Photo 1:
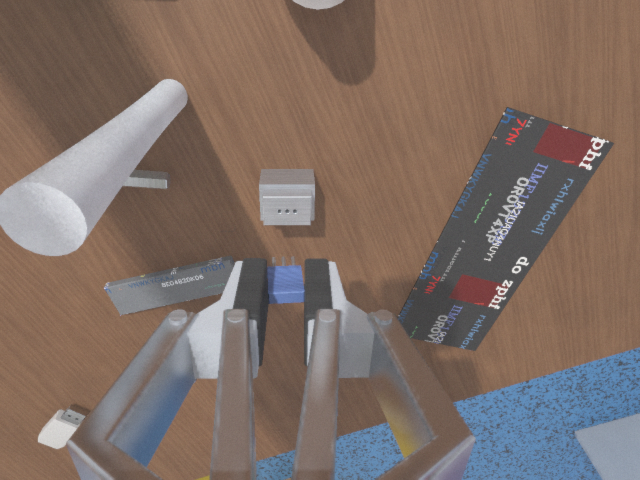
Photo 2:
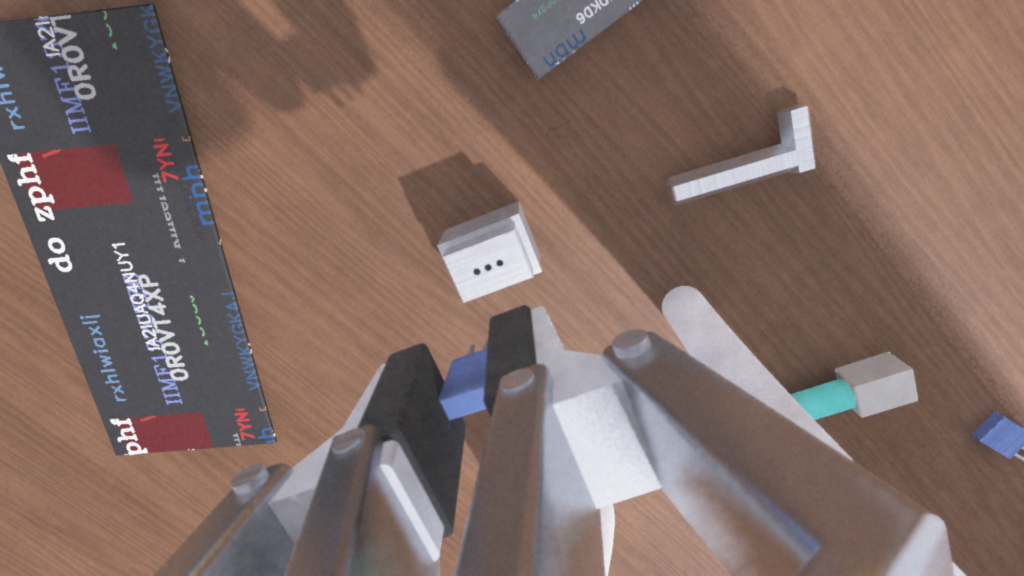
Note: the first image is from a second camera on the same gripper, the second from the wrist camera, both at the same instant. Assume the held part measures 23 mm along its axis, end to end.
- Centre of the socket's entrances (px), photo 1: [287, 211]
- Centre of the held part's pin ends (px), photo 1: [283, 258]
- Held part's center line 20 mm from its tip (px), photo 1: [285, 292]
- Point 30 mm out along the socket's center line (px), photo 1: [286, 246]
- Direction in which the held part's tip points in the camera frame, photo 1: [-0.11, -0.52, 0.85]
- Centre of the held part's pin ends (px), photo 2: [487, 342]
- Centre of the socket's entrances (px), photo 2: [488, 267]
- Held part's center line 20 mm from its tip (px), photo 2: [475, 391]
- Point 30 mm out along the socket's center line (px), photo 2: [481, 306]
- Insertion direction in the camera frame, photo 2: [0.01, -0.33, 0.94]
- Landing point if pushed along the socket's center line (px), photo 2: [496, 276]
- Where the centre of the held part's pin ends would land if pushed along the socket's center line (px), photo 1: [284, 205]
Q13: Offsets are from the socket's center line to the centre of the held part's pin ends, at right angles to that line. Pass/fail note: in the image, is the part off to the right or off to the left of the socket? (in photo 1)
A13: Off to the left
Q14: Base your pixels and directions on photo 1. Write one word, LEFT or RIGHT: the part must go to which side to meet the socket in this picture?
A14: RIGHT
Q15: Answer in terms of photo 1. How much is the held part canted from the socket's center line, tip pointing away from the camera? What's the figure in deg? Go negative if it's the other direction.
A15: 0
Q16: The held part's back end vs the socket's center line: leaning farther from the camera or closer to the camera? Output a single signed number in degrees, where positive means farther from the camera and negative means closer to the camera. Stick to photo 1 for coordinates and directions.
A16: 0
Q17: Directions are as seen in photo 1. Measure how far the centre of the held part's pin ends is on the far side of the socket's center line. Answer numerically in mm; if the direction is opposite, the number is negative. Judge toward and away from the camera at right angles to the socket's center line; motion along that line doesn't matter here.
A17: -3.3
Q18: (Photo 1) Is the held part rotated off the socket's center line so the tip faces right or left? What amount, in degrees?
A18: Left, 3°
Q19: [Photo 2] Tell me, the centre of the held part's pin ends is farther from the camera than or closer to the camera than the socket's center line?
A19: Farther
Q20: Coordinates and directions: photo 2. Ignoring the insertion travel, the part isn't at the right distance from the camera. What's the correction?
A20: Bring it closer to the camera.
